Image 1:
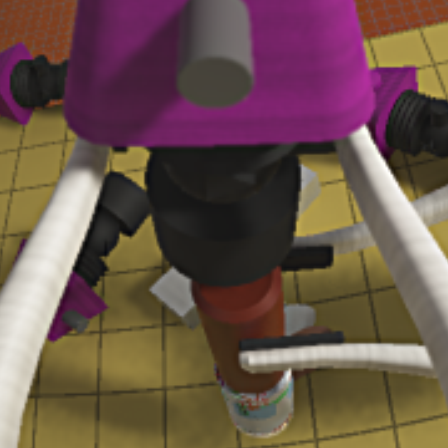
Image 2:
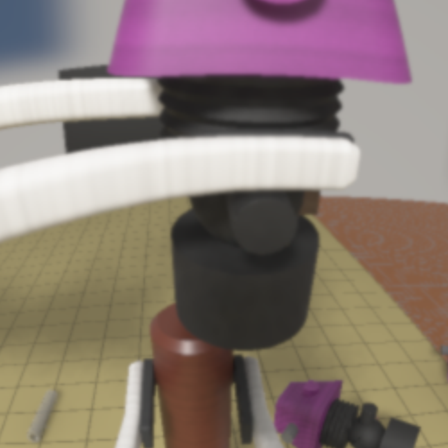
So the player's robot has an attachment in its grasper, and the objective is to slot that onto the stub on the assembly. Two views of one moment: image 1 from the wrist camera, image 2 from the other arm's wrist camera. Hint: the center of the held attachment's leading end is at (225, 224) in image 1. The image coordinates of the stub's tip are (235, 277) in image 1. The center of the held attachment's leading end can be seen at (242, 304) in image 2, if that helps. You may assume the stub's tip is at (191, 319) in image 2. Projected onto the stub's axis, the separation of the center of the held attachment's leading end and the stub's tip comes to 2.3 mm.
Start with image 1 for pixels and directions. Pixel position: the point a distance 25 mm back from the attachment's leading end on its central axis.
(222, 157)

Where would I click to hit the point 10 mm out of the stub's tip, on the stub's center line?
(230, 255)

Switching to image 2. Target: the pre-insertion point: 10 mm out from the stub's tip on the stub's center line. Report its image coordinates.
(189, 283)

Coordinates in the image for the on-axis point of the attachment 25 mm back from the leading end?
(246, 210)

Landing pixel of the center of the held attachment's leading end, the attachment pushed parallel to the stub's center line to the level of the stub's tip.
(241, 312)

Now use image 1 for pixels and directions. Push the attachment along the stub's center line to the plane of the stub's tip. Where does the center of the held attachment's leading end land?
(226, 230)

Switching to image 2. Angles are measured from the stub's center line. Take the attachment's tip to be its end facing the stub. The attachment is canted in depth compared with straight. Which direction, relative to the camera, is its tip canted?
Away from the camera

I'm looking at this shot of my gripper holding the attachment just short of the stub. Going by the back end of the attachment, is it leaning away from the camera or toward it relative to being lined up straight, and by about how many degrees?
Toward the camera, 4°

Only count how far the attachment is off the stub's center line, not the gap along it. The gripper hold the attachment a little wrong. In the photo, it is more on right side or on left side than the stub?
Right side

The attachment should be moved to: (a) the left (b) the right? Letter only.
a

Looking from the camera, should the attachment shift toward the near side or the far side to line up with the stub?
Near side

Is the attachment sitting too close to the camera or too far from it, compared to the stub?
Too far
